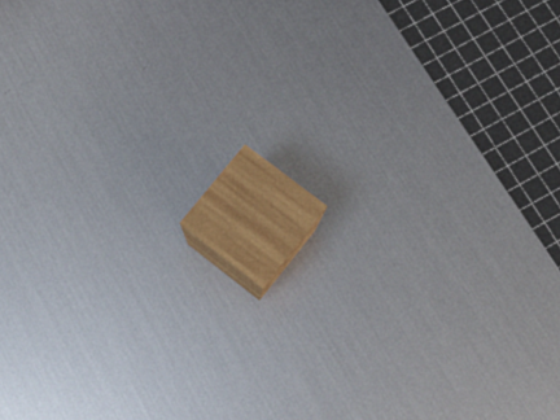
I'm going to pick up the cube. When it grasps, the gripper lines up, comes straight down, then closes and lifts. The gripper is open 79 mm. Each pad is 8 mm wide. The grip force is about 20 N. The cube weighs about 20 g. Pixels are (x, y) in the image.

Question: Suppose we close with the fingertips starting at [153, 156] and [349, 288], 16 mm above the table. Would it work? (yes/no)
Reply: yes
